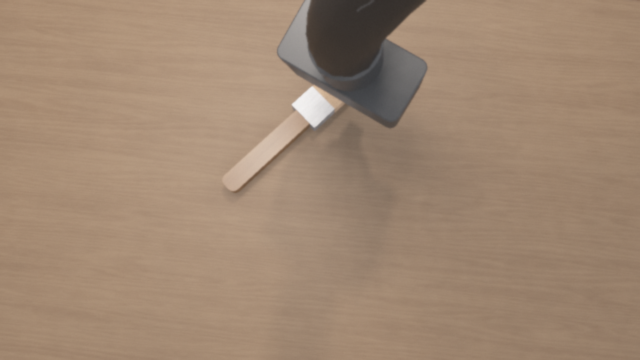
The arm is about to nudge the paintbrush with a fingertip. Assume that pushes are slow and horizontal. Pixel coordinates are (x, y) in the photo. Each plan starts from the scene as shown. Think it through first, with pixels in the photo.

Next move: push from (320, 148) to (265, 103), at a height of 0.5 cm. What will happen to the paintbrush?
Center of mass: (300, 120)
Looking along the push, its line passes 0.9 cm left of the center of mass.
Pushing on the left turns it clockwise.
Answer: It slides, and turns clockwise by about 30° (seen from above).

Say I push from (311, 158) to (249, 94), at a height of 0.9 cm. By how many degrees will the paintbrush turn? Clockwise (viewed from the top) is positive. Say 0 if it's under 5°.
Center of mass: (300, 120)
Looking along the push, its line passes 1.8 cm left of the center of mass.
Pushing on the left turns it clockwise.
Answer: 46

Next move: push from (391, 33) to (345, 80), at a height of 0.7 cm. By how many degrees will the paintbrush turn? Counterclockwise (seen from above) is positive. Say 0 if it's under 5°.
Center of mass: (300, 120)
Looking along the push, its line passes 0.4 cm left of the center of mass.
That leaves almost no lever to turn it.
Answer: 0

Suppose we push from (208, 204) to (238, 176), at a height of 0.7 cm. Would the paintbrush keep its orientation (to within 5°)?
Center of mass: (300, 120)
The line of the push goes through the center of mass.
That leaves almost no lever to turn it.
Answer: Yes
